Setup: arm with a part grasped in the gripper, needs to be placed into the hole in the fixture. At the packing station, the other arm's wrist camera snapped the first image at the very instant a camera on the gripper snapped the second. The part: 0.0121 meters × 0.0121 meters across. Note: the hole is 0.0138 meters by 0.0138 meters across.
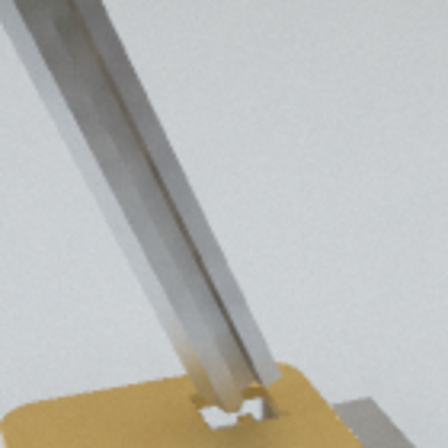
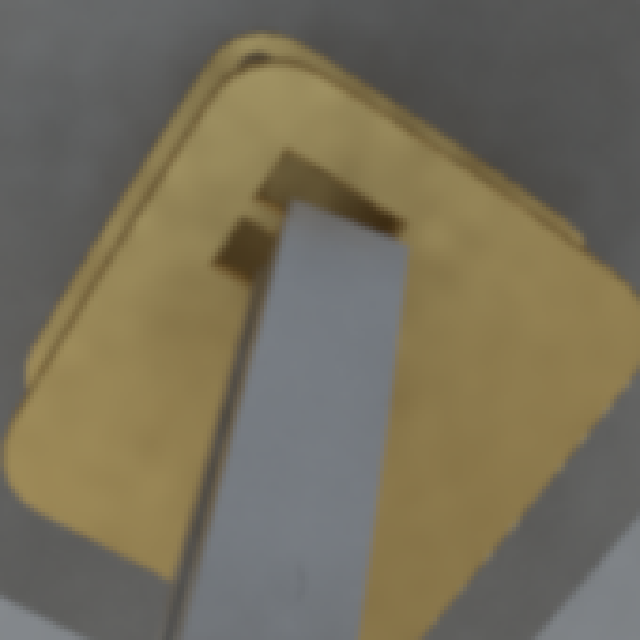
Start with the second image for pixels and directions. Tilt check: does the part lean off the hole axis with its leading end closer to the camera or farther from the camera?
Closer
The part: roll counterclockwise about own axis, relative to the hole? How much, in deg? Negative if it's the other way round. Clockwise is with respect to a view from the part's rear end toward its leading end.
11
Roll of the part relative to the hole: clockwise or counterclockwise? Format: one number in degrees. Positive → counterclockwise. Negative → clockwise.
11
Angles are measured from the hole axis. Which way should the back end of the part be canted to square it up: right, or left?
It should be canted right.
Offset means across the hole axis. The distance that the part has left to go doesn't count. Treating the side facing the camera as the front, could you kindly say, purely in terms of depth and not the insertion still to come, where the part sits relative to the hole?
Behind it
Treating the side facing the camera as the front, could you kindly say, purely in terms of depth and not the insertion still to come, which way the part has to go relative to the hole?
Toward the front
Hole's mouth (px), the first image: (238, 405)
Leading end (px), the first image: (239, 384)
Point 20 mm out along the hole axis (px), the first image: (232, 304)
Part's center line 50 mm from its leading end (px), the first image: (116, 142)
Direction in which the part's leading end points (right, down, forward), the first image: [0.34, 0.73, 0.59]
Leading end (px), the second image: (327, 267)
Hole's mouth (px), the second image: (308, 243)
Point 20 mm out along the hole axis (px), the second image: (327, 302)
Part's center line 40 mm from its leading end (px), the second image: (270, 553)
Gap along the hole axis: 5.1 mm
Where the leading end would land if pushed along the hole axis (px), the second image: (323, 254)
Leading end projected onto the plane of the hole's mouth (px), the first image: (240, 409)
